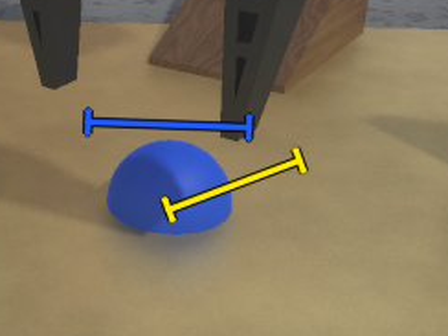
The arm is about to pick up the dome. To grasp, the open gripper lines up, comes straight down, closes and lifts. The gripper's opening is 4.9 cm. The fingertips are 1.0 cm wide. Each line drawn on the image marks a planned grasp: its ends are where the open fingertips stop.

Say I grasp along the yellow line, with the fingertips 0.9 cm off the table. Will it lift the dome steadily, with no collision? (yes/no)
no
